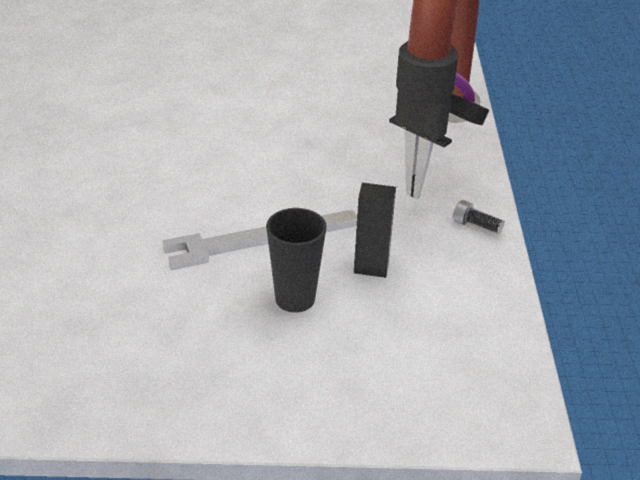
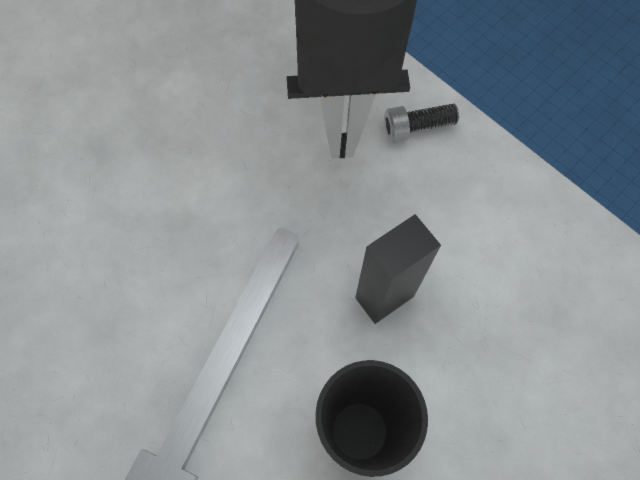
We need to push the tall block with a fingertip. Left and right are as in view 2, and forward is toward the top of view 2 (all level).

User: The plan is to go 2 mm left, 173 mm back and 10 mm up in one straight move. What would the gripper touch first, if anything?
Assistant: The tall block
